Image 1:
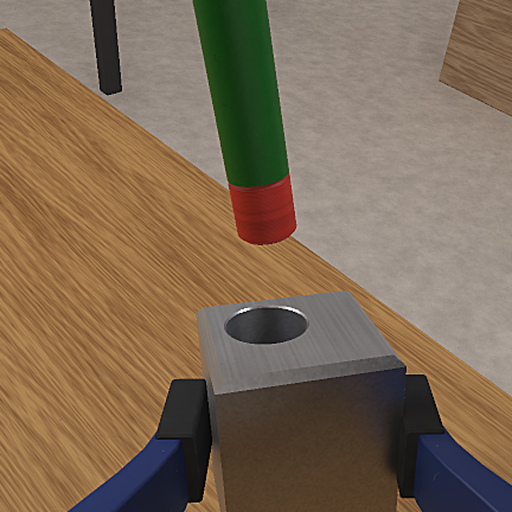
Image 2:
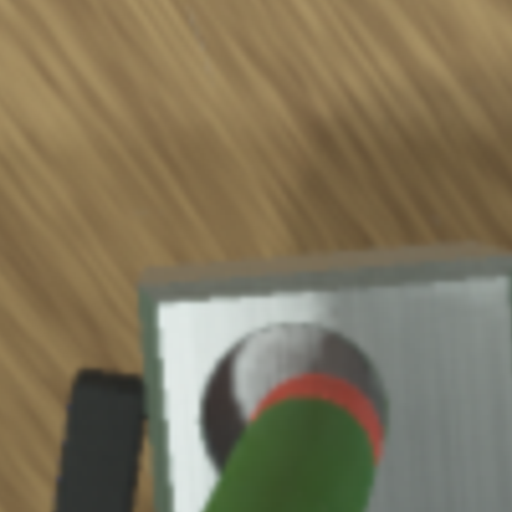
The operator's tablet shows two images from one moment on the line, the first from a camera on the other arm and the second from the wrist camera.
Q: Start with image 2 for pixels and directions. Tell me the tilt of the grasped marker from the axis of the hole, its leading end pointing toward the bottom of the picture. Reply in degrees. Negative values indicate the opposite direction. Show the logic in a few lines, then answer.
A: Leading end at (315, 438)
30 mm back along its center line: (291, 500)
If it were straight, that would be at (331, 471)
The difference has a component of 29.5 px toward the bottom of the picture
At about 11.12 px/mm, that's 29.5 / 11.12 = 2.7 mm
Its back end leans asin(2.7 / 30) = 5° that way, so its leading end points toward the top of the picture
Answer: -5

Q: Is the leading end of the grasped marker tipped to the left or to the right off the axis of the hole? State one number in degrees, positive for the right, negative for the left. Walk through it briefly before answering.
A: Leading end at (315, 438)
30 mm back along its center line: (291, 500)
If it were straight, that would be at (331, 471)
The difference has a component of 39.7 px to the left
At about 11.18 px/mm, that's 39.7 / 11.18 = 3.6 mm
Its back end leans asin(3.6 / 30) = 7° that way, so its leading end points to the right
Answer: 7
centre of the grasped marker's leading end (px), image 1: (267, 233)
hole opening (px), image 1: (266, 323)
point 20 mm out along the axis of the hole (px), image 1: (262, 245)
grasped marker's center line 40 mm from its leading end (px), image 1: (236, 42)
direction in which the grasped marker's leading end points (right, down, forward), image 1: [0.12, 0.81, 0.57]
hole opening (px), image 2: (294, 418)
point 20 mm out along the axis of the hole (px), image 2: (301, 435)
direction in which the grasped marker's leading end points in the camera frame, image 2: [0.11, -0.17, 0.98]
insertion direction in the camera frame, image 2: [-0.01, -0.08, 1.00]
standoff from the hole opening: 22.8 mm
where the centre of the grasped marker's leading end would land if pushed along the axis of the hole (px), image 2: (305, 418)
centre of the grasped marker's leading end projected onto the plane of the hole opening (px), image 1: (271, 323)
